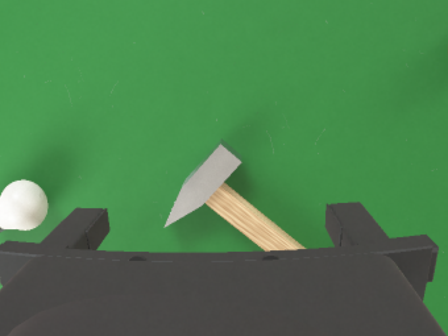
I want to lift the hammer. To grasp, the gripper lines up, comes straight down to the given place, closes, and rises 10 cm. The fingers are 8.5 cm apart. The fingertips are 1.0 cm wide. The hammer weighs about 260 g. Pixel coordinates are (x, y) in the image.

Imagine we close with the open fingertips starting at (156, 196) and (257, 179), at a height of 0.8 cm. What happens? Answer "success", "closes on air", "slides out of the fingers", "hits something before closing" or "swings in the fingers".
success
